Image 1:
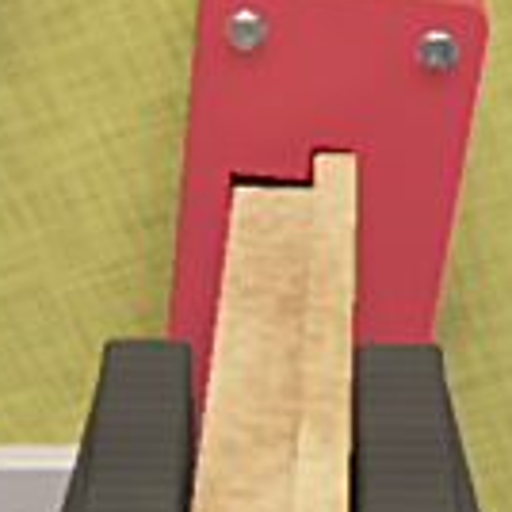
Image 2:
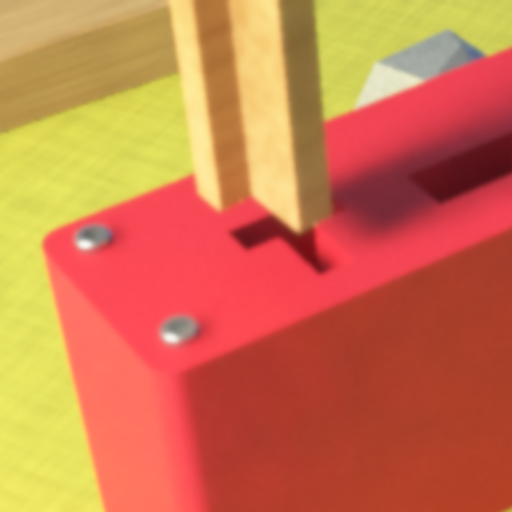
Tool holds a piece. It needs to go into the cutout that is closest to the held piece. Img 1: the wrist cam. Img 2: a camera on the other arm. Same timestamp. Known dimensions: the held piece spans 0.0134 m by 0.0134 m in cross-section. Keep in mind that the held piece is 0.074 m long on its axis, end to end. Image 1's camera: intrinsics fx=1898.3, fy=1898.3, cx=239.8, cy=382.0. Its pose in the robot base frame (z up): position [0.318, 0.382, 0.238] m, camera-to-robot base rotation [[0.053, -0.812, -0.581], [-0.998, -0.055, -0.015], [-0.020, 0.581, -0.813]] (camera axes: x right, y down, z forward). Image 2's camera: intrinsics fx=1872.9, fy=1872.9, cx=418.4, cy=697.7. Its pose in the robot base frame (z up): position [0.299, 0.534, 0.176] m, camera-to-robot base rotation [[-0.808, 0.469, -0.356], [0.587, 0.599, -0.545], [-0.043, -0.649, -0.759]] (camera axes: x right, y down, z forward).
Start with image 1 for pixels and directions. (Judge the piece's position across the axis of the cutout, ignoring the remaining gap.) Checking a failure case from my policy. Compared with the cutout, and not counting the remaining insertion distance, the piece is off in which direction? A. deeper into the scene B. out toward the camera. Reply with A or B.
B

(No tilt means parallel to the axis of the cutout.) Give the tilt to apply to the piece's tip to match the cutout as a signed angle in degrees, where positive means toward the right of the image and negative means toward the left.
-2°

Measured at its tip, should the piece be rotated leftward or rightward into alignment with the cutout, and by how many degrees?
Leftward, 2°

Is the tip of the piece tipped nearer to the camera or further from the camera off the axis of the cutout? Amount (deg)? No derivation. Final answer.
1° further

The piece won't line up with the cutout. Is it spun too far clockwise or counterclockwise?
It's spun 6° too far counterclockwise.

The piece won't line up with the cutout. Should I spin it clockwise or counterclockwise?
Spin it 6° clockwise.
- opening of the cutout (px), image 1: [286, 196]
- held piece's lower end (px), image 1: [294, 204]
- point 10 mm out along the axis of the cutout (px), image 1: [286, 240]
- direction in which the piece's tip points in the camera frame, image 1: [0.06, -0.57, 0.82]
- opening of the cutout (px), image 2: [306, 239]
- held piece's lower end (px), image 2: [280, 200]
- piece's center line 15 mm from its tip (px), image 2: [268, 86]
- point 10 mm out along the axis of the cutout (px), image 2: [298, 164]
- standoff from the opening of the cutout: 5.8 mm
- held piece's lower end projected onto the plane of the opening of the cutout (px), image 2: [285, 243]
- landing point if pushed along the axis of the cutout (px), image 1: [294, 178]
